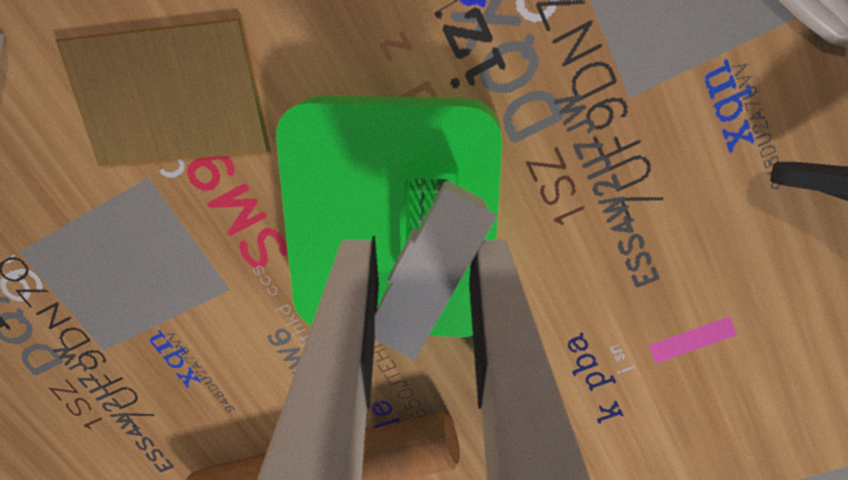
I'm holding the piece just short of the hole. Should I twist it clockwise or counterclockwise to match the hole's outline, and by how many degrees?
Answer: Counterclockwise, 27 degrees.
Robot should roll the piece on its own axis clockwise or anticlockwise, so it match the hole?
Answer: anticlockwise
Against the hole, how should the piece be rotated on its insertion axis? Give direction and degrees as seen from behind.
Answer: Anticlockwise 27°
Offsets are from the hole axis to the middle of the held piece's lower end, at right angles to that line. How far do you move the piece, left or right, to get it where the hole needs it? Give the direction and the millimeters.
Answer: 2 mm left
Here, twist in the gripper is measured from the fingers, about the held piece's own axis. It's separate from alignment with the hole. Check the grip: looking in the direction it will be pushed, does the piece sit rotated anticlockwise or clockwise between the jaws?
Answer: It sits rotated clockwise between the jaws.
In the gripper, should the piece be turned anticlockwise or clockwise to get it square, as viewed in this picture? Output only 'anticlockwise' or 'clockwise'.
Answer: anticlockwise
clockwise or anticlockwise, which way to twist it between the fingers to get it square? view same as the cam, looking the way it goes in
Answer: anticlockwise
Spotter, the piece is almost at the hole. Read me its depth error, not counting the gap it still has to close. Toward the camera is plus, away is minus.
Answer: +3 mm
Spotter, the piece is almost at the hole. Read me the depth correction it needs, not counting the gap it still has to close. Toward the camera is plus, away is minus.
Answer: -3 mm
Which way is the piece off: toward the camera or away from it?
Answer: Toward the camera, 3 mm.
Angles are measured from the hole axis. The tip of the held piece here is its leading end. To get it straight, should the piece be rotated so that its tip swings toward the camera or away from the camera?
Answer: Toward the camera
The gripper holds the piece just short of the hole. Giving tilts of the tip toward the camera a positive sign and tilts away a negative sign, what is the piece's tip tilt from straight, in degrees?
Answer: -12°
